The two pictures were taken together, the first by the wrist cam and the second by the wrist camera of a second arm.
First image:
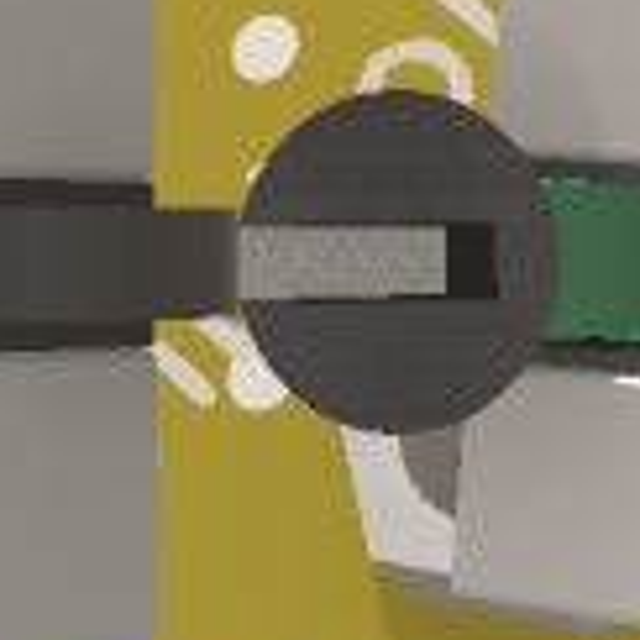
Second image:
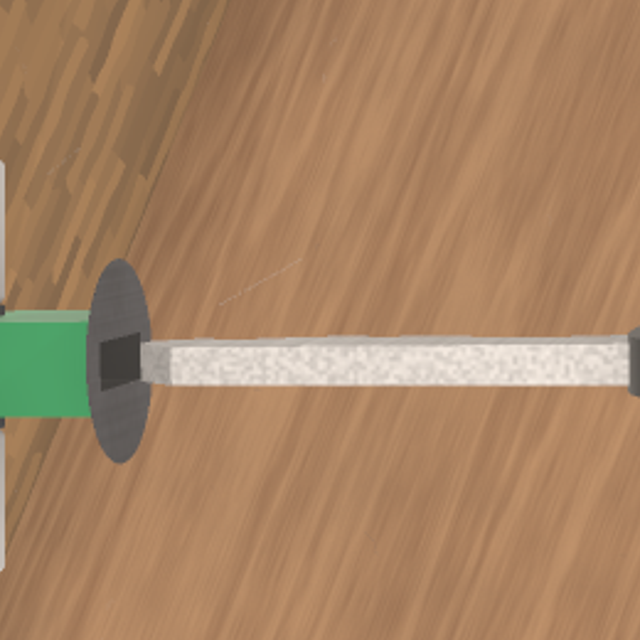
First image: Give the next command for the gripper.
It's lined up and straight, so push it straight in.
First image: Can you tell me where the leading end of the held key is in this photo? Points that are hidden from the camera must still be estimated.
(378, 262)
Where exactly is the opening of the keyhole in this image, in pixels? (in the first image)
(395, 262)
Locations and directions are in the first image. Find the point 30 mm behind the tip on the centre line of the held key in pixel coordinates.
(59, 265)
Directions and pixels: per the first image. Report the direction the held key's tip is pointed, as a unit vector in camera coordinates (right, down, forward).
[0.45, -0.02, 0.89]
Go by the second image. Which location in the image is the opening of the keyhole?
(120, 361)
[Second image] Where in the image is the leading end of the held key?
(146, 361)
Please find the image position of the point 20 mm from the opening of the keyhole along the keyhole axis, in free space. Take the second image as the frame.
(415, 359)
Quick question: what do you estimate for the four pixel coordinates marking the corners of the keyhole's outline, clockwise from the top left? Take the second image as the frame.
(98, 342), (139, 332), (141, 378), (100, 392)
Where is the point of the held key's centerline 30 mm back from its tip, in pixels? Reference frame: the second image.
(606, 358)
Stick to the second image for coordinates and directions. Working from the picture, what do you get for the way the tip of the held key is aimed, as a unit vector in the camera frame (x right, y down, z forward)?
[-0.92, 0.00, 0.39]
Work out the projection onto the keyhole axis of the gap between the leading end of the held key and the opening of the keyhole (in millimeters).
2 mm
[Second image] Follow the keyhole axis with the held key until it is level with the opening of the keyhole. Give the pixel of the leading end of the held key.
(120, 361)
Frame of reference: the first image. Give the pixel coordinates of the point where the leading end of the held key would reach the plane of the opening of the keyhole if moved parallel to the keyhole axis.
(395, 262)
